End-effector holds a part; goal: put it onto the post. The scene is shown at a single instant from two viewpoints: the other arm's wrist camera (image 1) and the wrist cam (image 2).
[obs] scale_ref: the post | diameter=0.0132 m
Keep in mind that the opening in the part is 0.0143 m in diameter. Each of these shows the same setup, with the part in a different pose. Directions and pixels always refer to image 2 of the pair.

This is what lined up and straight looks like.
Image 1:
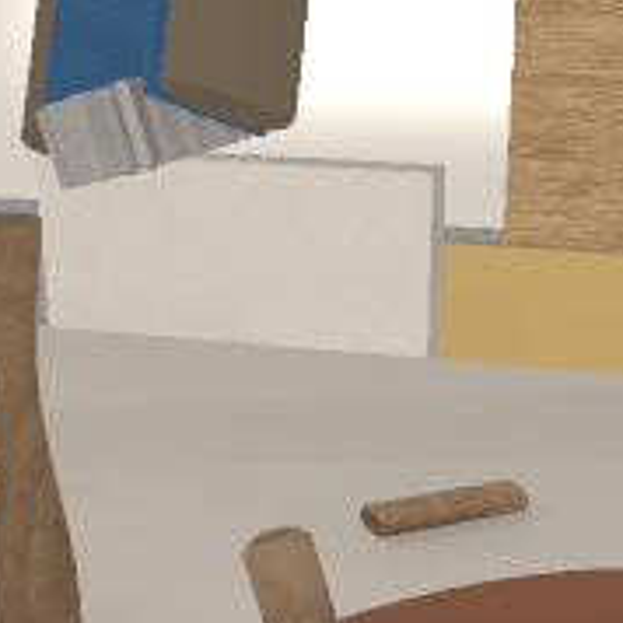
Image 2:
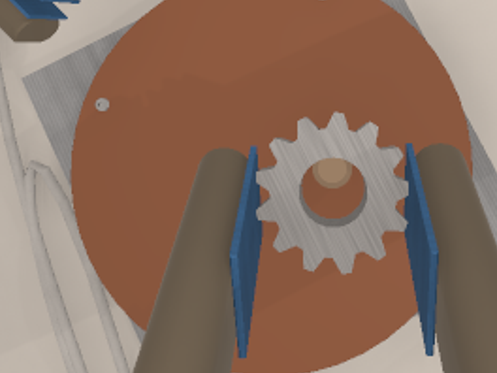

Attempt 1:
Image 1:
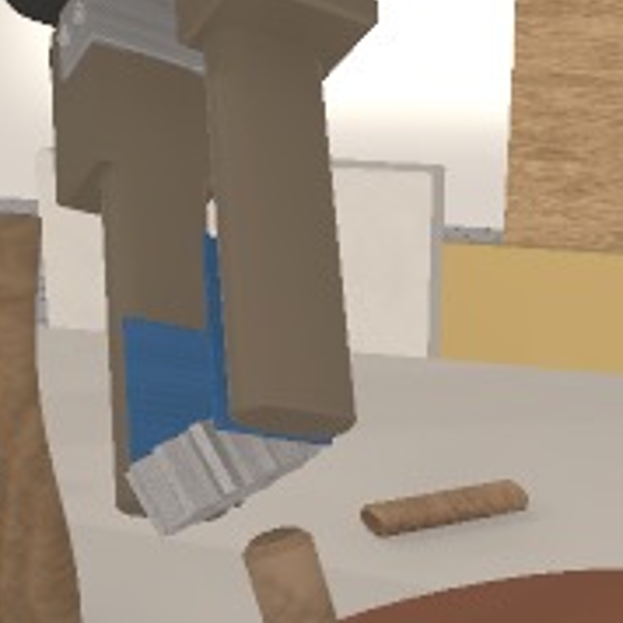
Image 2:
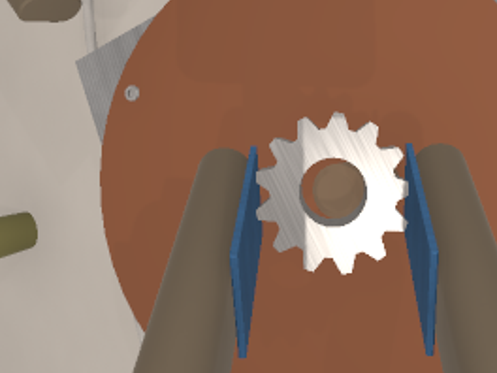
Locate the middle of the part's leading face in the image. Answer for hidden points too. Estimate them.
(332, 186)

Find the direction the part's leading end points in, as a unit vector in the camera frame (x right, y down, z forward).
[0.02, 0.12, 0.99]

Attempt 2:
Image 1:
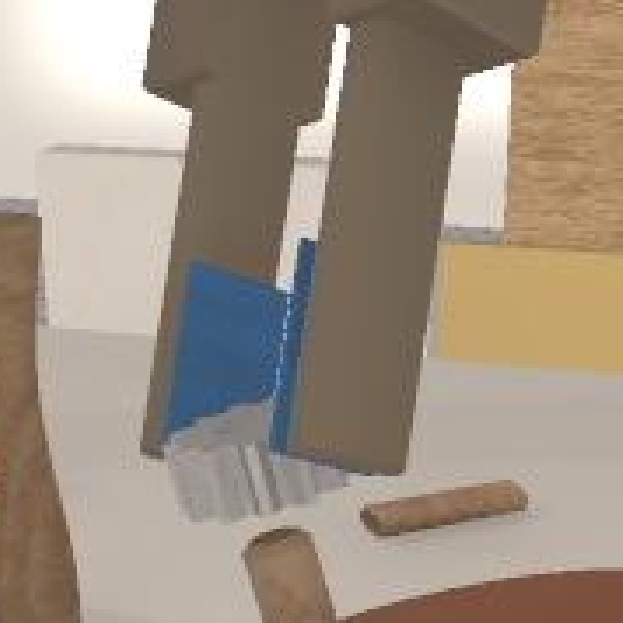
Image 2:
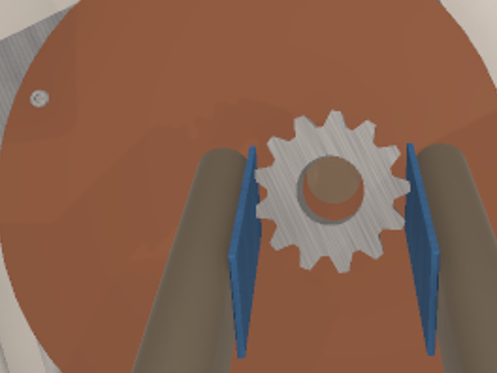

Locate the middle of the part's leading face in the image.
(333, 188)

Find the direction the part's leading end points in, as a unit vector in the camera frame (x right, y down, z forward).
[0.09, 0.17, 0.98]

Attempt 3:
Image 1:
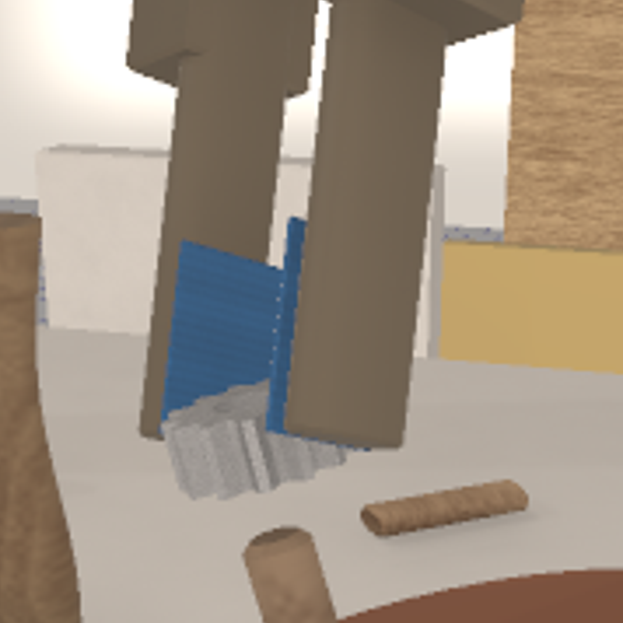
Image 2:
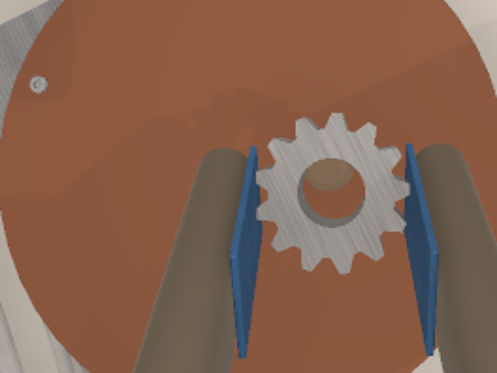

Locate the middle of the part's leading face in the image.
(334, 186)

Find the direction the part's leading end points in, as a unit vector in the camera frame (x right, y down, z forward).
[0.08, 0.12, 0.99]
